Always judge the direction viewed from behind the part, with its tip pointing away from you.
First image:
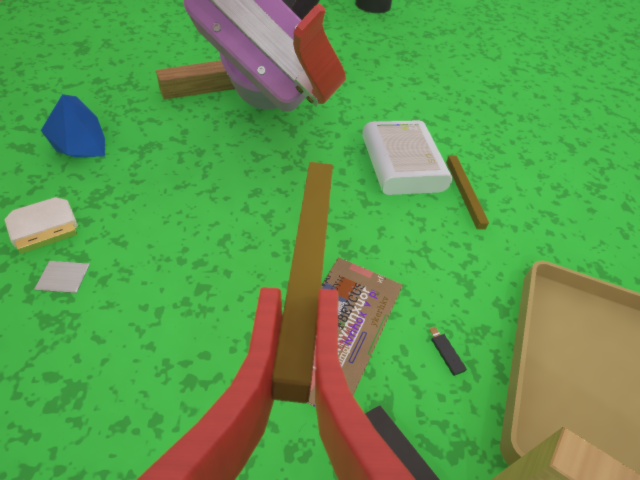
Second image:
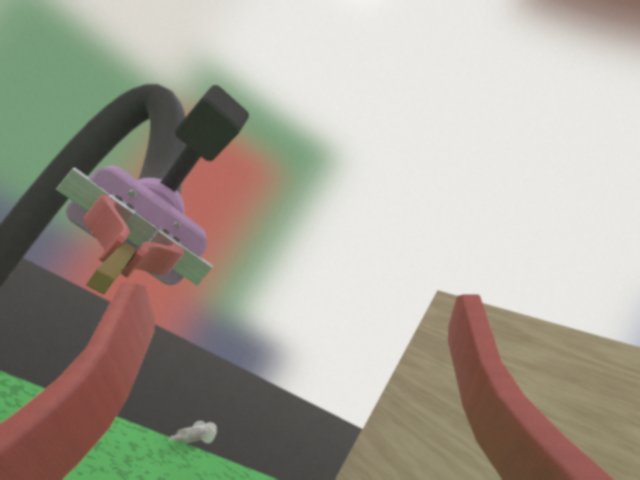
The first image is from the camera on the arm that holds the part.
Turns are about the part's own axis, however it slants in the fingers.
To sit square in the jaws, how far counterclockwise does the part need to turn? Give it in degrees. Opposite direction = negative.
5
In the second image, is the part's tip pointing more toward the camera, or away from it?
toward
